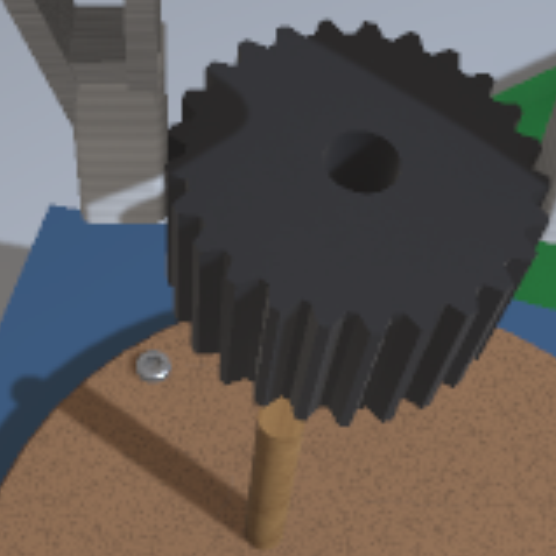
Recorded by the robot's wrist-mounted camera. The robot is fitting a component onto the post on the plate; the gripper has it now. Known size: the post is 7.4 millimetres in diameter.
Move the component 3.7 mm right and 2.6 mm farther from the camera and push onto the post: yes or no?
No. That move goes the wrong way. Tilt the component's upper end 8.7° farther from the camera, pivoting on its lower end. Shift the component 3.7 mm left and 2.6 mm farther from the camera. Then guide it straight on.
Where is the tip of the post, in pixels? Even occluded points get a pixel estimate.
(281, 417)
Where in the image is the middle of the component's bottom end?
(334, 272)
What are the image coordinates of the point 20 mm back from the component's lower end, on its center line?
(357, 180)
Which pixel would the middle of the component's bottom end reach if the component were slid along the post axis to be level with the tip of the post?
(303, 436)
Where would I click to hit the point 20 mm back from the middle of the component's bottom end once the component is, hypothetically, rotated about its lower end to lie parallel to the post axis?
(355, 159)
